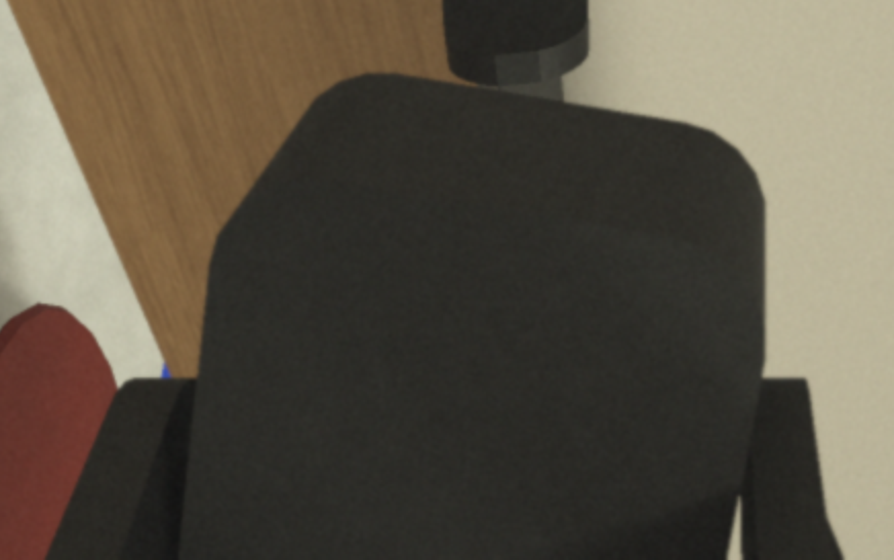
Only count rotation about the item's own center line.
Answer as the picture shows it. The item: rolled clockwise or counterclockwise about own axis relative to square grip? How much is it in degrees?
clockwise, 9°
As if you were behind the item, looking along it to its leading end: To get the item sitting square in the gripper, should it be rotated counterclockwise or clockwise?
counterclockwise
